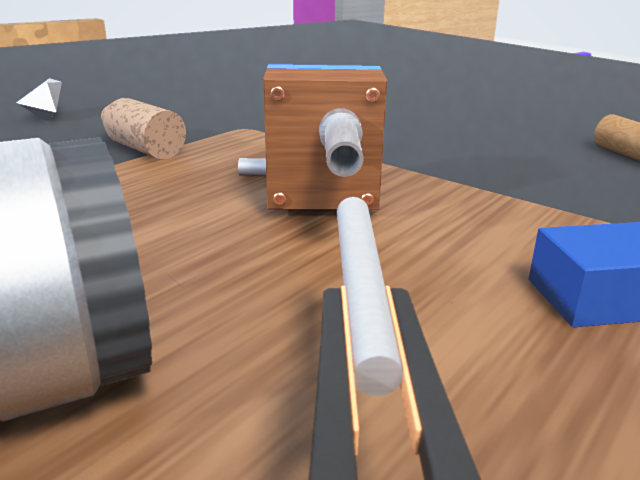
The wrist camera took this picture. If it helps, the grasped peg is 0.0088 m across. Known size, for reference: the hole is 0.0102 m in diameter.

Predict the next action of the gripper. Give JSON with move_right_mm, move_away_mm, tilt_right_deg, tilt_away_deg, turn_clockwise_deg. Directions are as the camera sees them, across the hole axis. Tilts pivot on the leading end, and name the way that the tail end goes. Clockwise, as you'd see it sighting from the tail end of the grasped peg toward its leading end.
{"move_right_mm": 0.0, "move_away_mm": 0.0, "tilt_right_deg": 0, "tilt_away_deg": 0, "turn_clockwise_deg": 0}
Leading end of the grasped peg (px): [352, 211]
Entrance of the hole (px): [344, 159]
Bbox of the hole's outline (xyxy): [330, 145, 359, 173]
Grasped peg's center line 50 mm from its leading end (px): [367, 310]
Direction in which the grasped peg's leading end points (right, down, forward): [-0.02, -0.44, 0.90]
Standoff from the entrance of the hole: 44.8 mm
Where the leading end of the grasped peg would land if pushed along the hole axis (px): [344, 159]
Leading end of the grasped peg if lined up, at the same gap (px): [352, 211]
